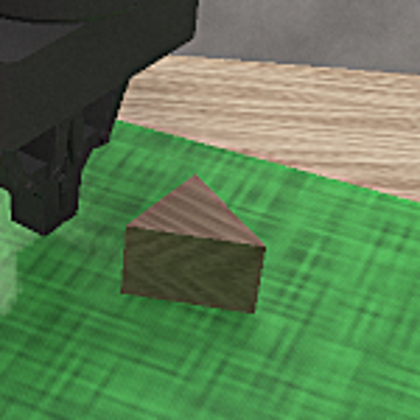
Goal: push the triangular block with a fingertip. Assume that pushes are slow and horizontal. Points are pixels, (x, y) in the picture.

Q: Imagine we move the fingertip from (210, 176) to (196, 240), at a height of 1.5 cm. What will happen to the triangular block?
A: It slides, and turns counterclockwise by about 25° (seen from above).
